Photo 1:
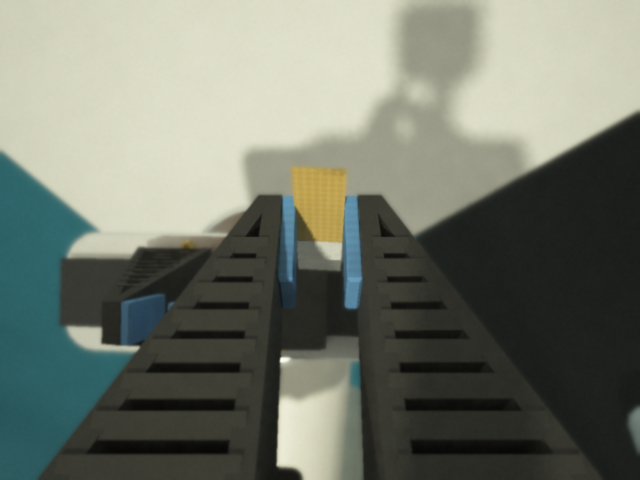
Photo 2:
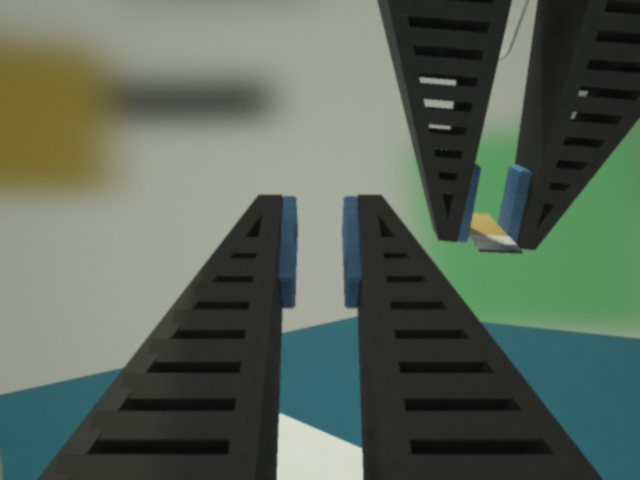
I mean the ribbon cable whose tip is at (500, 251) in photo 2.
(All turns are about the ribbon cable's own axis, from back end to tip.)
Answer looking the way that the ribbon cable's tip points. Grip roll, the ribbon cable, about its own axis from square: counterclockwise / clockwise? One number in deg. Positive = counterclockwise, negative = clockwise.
-3.6
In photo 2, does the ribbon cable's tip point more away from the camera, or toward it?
Toward
